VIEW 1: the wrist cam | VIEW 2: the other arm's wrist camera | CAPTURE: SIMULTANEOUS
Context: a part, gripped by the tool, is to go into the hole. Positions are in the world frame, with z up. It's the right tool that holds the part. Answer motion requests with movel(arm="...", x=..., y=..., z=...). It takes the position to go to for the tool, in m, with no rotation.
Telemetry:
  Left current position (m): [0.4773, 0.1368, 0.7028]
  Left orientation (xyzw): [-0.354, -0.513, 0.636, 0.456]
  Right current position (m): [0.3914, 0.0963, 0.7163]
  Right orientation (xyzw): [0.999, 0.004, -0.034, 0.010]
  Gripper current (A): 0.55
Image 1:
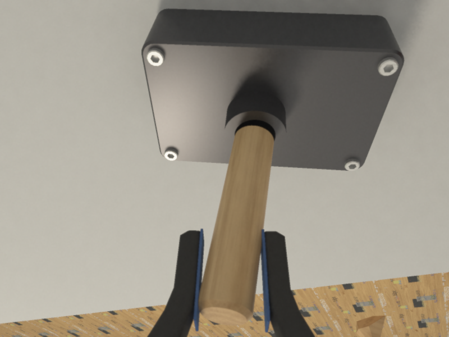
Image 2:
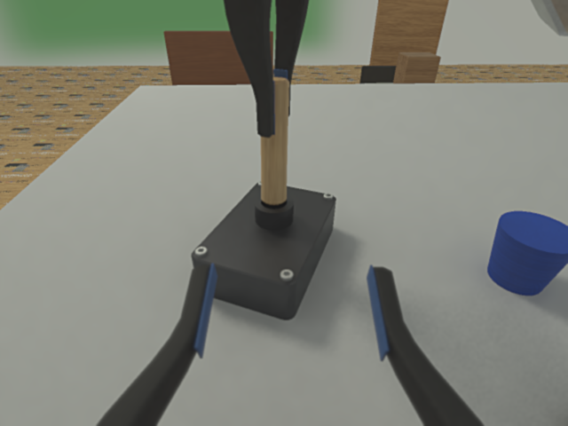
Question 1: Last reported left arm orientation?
[-0.354, -0.513, 0.636, 0.456]
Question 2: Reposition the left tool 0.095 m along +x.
movel(arm="left", x=0.5723, y=0.1368, z=0.7028)
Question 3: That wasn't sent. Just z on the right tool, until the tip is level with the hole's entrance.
movel(arm="right", x=0.3914, y=0.0963, z=0.7151)
